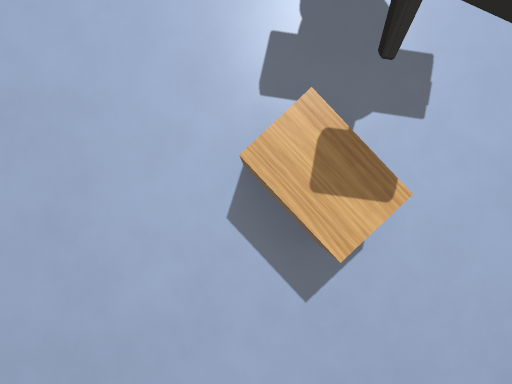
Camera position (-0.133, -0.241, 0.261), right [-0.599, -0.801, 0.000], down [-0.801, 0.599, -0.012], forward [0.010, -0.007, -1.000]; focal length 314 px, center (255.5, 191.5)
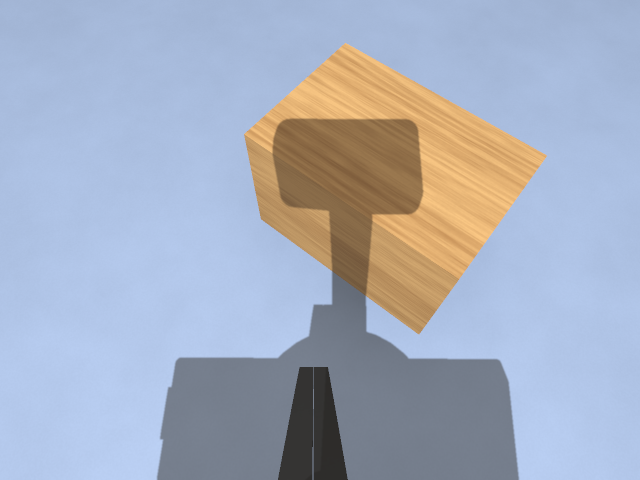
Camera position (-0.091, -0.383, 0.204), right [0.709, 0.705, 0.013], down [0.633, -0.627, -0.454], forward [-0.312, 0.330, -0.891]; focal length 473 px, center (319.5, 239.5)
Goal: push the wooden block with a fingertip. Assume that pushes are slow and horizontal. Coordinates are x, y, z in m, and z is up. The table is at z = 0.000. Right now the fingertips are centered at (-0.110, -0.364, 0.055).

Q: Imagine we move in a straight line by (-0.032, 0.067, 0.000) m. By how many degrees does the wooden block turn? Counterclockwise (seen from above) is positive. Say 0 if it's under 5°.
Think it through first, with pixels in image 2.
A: The push goes from (313, 380) to (380, 187).
In image 2, it goes mostly up.
The center of mass is at (383, 192). Projected to the push's height, it's at (390, 159).
The push's line passes through the center of mass.
Pushing up, through the center of mass, slides it with almost no turn.
Answer: 0

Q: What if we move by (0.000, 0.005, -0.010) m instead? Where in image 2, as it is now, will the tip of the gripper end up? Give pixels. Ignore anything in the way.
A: (324, 375)

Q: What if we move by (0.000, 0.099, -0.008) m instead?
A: (493, 200)
